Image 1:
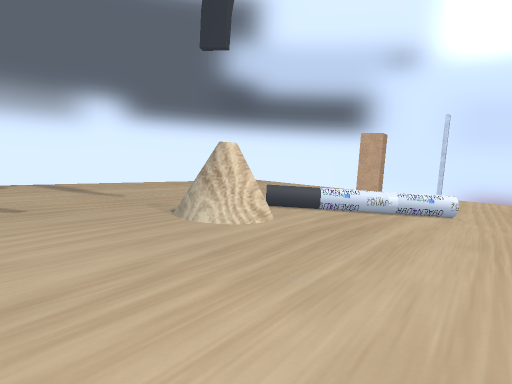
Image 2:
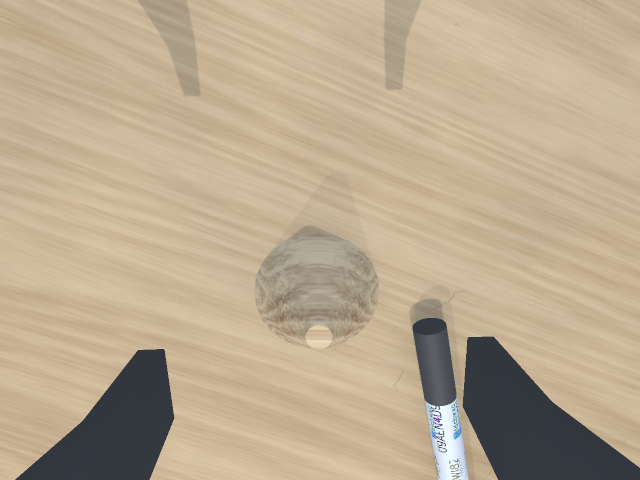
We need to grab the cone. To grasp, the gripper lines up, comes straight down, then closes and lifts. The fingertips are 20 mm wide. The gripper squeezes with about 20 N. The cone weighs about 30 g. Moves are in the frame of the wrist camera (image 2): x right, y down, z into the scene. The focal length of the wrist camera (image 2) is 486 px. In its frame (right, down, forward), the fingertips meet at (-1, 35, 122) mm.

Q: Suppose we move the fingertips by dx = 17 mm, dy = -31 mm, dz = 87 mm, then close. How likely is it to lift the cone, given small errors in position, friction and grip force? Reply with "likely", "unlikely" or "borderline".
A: unlikely
